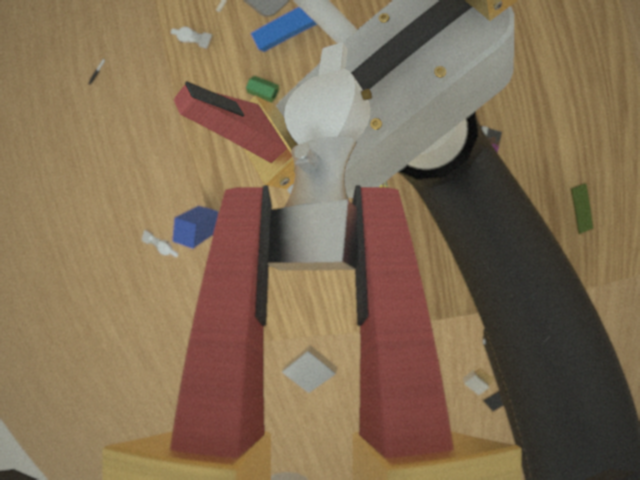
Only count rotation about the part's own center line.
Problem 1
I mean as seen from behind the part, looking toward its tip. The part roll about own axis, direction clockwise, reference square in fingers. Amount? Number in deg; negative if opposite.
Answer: -31
